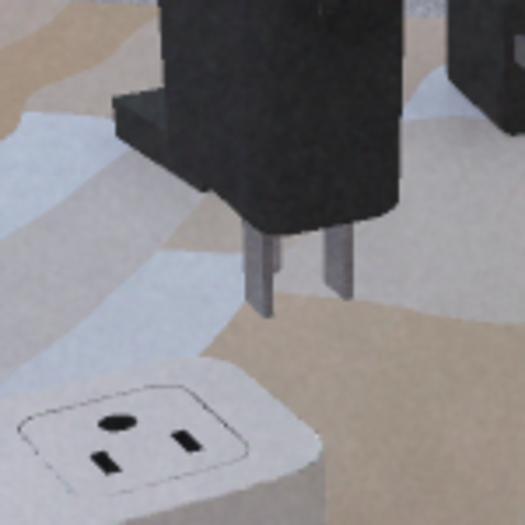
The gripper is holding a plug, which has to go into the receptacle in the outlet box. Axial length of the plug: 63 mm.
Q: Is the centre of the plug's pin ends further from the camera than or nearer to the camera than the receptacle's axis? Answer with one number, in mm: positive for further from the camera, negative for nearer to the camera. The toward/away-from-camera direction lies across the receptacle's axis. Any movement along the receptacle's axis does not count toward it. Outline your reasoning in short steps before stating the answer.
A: Lower end at (283, 286), receptacle at (132, 438)
Gap along the axis ≈ 17.2 mm
Pushed straight in, it lands at (291, 397)
Its miss has a component of 28.8 px further from the camera
Scale that way ≈ 2.97 px/mm
Offset = 28.8 / 2.97 = 9.7 mm
Final answer: 9.7
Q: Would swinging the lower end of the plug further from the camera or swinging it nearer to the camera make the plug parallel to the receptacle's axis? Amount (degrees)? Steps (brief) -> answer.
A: If it were straight, the plug would be seen about 68° from end-on
It's seen about 64° from end-on
Its upper end leans 68 - 64 = 4° nearer to the camera, so its lower end points further from the camera
Final answer: 4° nearer
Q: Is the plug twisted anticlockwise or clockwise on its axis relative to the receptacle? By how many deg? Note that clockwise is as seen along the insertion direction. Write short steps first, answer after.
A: Across its lower end, its midline runs from (239, 296) to (326, 277)
Matched to the receptacle, that would run from (239, 296) to (326, 277)
So it's rolled about 0°
Final answer: 0°
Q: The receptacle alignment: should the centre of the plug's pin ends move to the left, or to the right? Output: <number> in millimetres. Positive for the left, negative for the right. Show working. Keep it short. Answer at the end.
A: Lower end at (283, 286), receptacle at (132, 438)
Gap along the axis ≈ 17.2 mm
Pushed straight in, it lands at (291, 397)
Its miss has a component of 161.4 px to the right
Scale that way ≈ 6.71 px/mm
Offset = 161.4 / 6.71 = 24.1 mm
Final answer: 24.1
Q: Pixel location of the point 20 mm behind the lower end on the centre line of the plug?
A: (280, 149)
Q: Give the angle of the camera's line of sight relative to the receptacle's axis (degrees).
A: 64
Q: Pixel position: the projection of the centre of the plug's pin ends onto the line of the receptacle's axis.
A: (117, 325)
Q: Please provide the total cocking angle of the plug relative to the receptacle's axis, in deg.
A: 5
